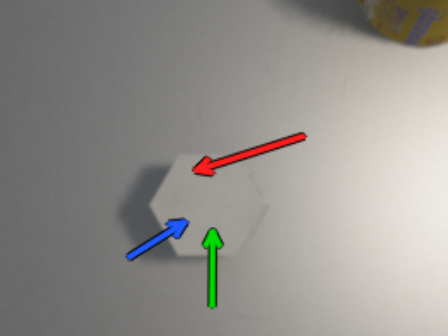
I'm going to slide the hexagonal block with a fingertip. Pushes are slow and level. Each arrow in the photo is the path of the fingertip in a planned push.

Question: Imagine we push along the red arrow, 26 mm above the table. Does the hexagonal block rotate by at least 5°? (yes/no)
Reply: yes
